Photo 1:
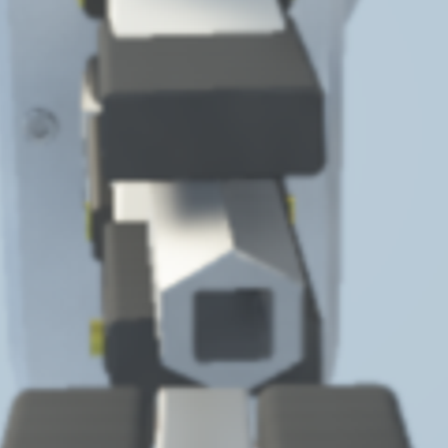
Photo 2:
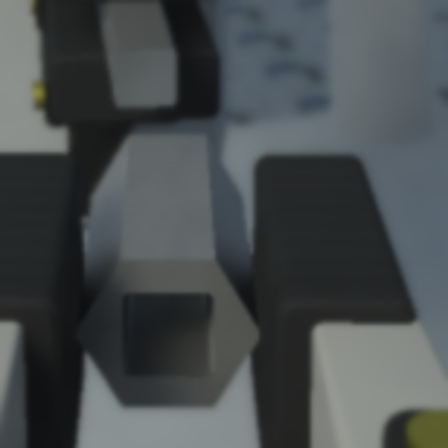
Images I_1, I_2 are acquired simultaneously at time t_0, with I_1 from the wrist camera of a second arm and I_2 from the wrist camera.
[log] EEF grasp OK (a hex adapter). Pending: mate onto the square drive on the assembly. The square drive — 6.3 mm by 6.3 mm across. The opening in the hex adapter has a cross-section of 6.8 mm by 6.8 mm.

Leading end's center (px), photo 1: [233, 325]
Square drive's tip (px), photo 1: [204, 430]
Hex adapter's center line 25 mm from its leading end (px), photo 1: [211, 211]
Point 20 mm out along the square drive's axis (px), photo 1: [203, 333]
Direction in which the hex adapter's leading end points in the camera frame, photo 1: [0.05, 0.34, -0.94]
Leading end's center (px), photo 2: [167, 195]
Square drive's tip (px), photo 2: [145, 78]
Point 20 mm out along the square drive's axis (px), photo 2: [165, 161]
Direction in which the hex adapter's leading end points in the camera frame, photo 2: [0.02, -0.22, 0.98]
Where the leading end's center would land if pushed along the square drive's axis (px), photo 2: [145, 100]
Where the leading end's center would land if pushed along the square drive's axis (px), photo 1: [239, 430]

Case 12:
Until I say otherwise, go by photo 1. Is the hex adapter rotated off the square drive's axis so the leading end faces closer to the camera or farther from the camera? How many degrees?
Farther, 6°

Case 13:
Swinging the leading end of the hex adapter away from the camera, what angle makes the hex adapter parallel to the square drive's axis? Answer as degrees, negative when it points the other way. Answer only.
-6

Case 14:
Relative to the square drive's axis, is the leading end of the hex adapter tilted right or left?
Right

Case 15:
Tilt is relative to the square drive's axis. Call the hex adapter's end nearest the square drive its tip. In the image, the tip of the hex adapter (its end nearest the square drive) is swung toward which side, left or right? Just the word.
right

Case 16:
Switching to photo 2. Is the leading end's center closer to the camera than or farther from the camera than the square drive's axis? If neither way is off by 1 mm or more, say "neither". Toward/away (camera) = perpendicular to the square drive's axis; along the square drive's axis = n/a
Farther
